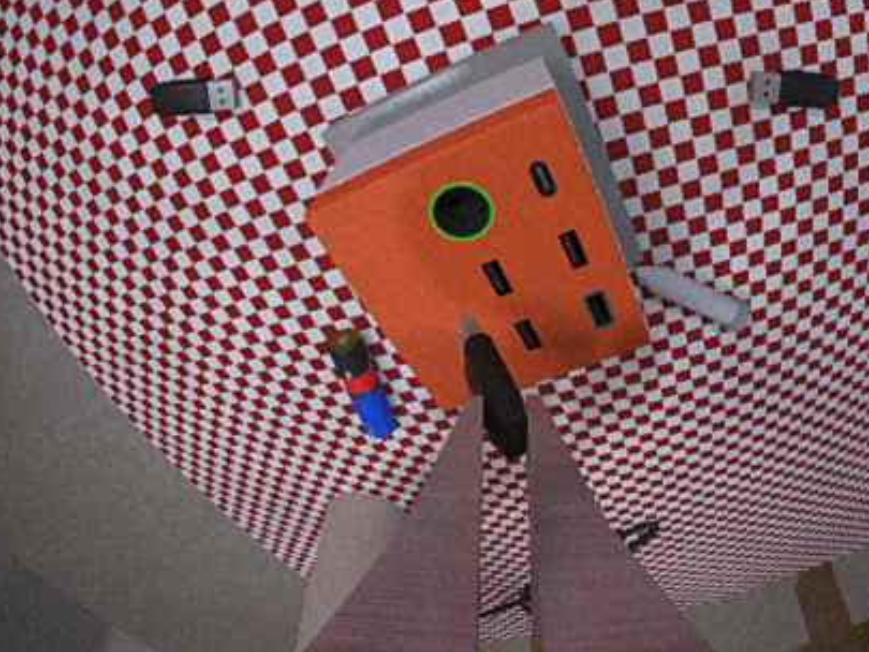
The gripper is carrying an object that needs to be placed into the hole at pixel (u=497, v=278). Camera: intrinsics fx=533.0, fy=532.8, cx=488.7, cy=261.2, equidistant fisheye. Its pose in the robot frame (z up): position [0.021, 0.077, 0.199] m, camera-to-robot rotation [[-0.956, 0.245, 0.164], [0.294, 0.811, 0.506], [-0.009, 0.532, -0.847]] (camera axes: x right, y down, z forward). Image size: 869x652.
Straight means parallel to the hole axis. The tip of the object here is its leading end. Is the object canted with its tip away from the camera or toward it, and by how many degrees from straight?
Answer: Tip away from the camera, 9°

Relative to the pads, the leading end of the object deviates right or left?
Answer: left

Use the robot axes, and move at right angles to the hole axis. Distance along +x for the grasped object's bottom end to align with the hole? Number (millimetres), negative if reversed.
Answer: -9.1

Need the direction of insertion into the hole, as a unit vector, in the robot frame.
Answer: [0.00, 0.00, -1.00]

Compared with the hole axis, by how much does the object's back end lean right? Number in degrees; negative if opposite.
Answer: 15

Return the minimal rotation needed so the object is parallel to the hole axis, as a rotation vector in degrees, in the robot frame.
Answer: [-4, 17, 0]

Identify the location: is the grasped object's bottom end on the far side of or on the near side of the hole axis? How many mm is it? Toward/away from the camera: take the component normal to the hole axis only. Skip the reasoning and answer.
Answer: far side, 5.2 mm

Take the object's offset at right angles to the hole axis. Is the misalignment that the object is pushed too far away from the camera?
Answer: Yes

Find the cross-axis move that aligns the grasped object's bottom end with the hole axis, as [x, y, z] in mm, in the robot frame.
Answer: [-9.1, -2.3, 0.0]

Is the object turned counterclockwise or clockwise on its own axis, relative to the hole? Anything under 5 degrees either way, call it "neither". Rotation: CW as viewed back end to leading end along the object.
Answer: clockwise

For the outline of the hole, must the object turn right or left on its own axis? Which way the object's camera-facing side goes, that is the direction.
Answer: left

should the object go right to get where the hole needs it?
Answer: yes

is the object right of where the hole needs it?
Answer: no

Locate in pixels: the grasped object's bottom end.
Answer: (467, 334)

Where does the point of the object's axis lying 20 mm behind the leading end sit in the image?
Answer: (486, 377)

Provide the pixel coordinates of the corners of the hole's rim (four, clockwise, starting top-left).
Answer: (480, 264), (496, 258), (514, 292), (498, 297)

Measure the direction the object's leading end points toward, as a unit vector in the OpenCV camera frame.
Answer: [-0.26, -0.38, 0.89]

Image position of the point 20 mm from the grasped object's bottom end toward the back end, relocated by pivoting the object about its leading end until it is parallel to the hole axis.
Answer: (463, 388)

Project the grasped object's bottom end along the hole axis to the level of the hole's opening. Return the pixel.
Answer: (469, 292)
